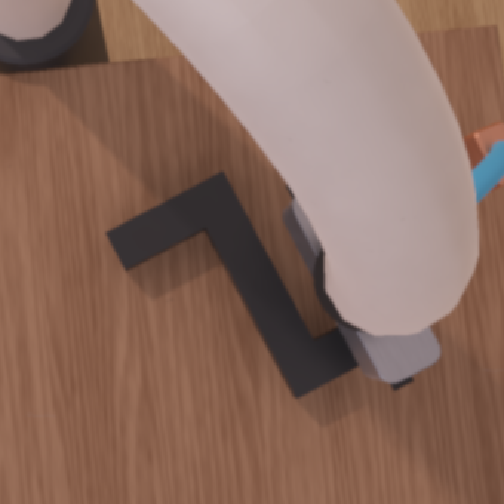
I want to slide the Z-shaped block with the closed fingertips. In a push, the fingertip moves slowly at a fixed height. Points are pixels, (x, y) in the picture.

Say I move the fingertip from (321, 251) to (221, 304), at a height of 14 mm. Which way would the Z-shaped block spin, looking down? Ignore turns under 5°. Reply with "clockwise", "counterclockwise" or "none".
none
